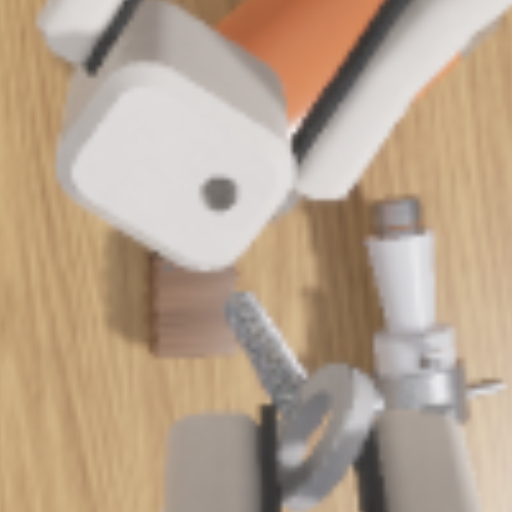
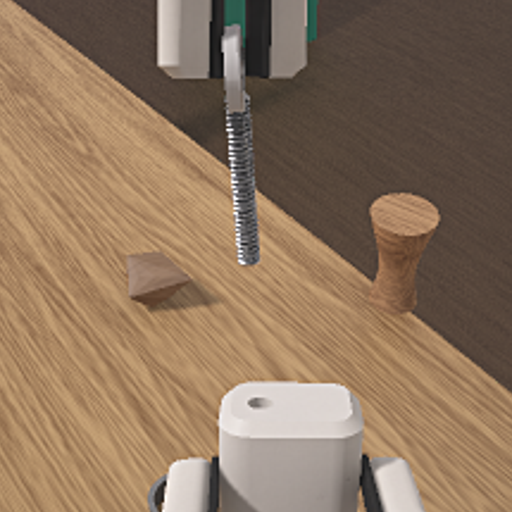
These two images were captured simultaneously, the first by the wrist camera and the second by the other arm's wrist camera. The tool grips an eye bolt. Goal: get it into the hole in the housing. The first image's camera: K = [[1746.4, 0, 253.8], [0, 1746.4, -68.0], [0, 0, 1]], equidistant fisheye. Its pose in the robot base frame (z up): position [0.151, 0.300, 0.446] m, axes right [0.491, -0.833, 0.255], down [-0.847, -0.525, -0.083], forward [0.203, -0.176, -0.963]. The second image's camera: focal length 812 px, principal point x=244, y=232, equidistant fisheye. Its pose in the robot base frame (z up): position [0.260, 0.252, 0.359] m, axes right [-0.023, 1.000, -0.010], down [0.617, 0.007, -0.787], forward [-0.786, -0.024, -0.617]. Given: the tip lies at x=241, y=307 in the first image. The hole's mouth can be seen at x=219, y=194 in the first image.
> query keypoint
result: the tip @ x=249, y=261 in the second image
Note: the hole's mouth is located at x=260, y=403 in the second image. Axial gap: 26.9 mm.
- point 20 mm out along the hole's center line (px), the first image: x=221, y=270
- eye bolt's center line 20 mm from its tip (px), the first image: x=282, y=378
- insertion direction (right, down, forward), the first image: [-0.03, -0.27, 0.96]
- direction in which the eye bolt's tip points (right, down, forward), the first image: [-0.20, -0.13, 0.97]
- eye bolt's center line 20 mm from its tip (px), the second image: x=241, y=151
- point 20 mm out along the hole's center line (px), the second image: x=261, y=299
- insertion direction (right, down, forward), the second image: [0.00, 0.97, 0.24]
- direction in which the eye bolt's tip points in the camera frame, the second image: [0.07, 0.90, 0.44]
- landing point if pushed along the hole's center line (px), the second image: x=248, y=403
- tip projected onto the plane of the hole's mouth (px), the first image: x=235, y=201
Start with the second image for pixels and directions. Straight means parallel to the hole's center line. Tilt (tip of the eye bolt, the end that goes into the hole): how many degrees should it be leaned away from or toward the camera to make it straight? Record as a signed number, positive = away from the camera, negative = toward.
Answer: -12°
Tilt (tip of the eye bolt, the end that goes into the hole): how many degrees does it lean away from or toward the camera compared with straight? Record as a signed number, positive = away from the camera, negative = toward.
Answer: 12°
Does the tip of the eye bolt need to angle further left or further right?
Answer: Further left
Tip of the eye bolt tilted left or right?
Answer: Right
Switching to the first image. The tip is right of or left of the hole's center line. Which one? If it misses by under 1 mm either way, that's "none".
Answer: right
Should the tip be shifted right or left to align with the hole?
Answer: left
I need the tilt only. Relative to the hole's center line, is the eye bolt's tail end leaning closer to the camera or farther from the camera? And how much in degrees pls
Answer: 8 degrees closer
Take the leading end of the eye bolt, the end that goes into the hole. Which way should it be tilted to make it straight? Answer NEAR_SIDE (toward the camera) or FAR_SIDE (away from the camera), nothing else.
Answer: NEAR_SIDE
